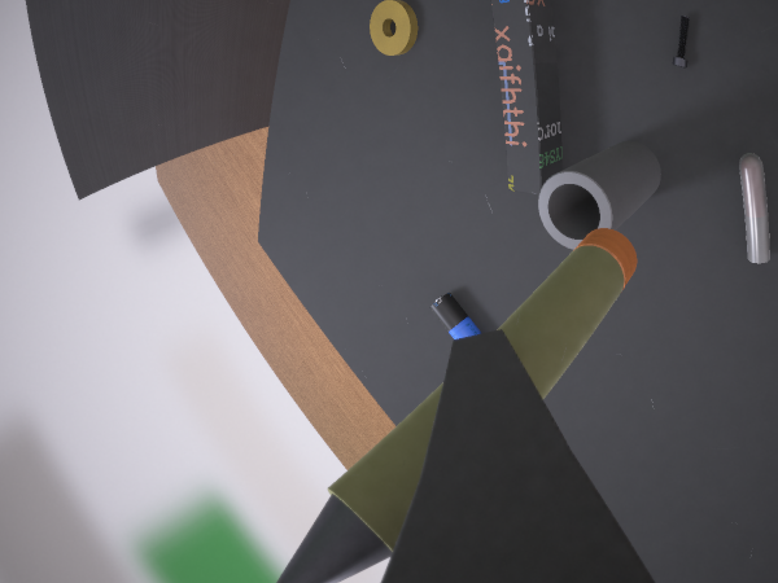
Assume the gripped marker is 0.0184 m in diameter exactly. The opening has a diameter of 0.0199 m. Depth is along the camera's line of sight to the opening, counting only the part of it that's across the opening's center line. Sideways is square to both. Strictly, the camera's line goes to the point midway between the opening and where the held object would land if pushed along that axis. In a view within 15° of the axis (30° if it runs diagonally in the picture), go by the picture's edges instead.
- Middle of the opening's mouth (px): [573, 212]
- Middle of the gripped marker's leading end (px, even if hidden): [610, 254]
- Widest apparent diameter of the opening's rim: 59 px
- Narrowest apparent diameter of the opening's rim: 48 px
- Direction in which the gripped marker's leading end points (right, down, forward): [0.69, -0.54, 0.48]
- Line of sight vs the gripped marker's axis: 36 degrees
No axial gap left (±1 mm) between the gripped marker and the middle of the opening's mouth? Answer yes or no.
No
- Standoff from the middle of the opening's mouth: 10.4 mm
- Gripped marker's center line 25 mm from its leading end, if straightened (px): [575, 289]
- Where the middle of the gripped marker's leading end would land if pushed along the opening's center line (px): [621, 242]
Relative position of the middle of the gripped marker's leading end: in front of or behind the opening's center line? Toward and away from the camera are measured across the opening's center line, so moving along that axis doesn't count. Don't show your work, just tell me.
In front
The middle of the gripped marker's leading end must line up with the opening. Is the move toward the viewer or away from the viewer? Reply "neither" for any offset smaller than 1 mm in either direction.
Away
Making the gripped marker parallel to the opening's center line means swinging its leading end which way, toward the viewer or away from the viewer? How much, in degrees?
4 degrees away
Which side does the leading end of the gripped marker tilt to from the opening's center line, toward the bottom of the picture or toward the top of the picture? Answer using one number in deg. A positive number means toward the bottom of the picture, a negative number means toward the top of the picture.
-4
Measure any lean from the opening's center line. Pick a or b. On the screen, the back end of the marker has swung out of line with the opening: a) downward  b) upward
a
